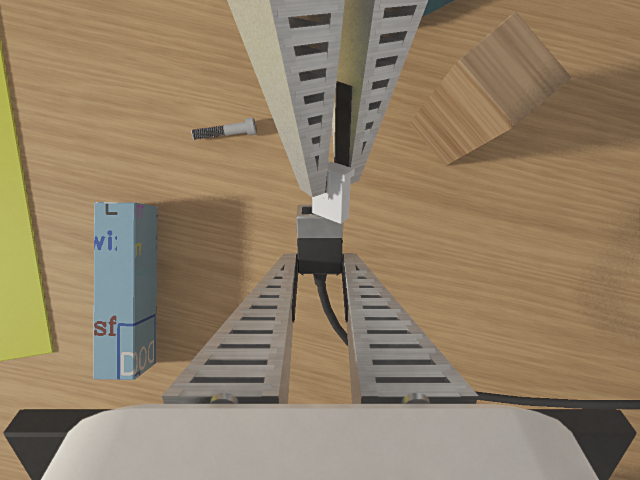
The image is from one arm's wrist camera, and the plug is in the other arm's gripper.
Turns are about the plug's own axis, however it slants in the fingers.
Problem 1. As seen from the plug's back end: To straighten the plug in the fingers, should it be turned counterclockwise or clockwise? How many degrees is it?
Clockwise, 18 deg
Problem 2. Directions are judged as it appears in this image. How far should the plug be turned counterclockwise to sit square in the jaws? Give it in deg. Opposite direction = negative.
-18
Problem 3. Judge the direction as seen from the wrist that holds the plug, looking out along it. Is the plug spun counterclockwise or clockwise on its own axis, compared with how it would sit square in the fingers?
Counterclockwise
